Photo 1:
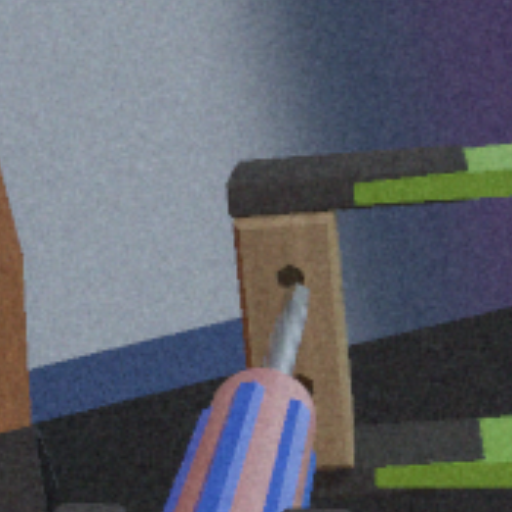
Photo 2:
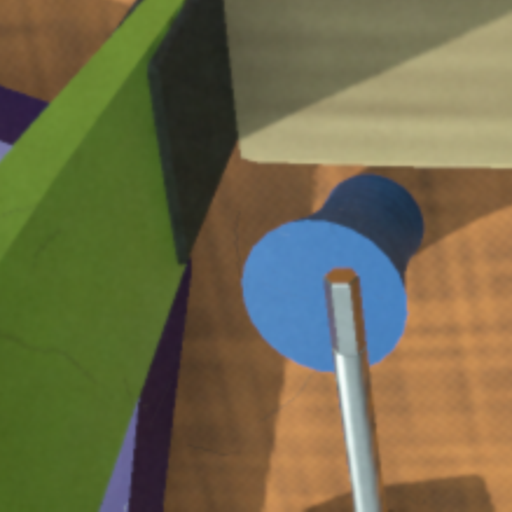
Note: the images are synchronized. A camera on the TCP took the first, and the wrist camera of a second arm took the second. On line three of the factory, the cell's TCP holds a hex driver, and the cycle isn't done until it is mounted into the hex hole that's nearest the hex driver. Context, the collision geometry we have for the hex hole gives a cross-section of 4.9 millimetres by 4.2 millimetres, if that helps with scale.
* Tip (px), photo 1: (297, 295)
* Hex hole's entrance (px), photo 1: (289, 279)
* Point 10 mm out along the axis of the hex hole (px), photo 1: (287, 295)
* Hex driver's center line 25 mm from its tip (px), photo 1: (283, 345)
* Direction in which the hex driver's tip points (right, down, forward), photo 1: [0.05, -0.32, 0.95]
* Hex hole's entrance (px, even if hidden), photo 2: (346, 133)
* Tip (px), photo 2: (341, 275)
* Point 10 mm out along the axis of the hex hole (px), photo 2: (352, 214)
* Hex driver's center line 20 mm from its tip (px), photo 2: (357, 408)
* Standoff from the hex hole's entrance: 17 mm
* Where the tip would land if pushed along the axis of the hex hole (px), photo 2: (328, 141)
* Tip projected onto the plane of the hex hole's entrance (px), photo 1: (300, 268)

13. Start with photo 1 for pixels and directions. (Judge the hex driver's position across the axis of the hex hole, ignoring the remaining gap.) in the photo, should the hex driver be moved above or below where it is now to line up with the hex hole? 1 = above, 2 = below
2

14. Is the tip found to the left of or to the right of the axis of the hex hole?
Right

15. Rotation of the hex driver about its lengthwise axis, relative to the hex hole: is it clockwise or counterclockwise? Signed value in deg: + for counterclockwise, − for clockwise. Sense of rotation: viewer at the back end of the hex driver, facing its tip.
-5

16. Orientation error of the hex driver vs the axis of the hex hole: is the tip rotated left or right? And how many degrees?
2 degrees right

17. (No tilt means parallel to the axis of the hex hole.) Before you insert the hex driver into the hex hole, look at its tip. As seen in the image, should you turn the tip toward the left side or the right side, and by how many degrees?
The left side, 2 degrees

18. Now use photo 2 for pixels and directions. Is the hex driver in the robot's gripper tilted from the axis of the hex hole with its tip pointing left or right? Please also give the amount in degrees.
1 degree left
